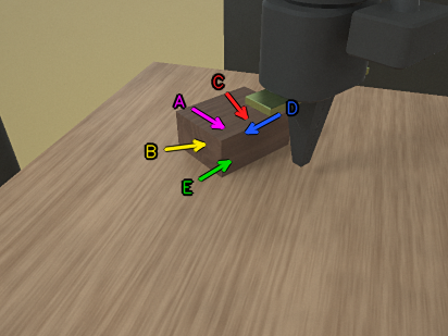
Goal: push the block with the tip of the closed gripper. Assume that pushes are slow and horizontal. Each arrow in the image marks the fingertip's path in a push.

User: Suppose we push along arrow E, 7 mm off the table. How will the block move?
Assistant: It slides, and turns counterclockwise by about 10° (seen from above).
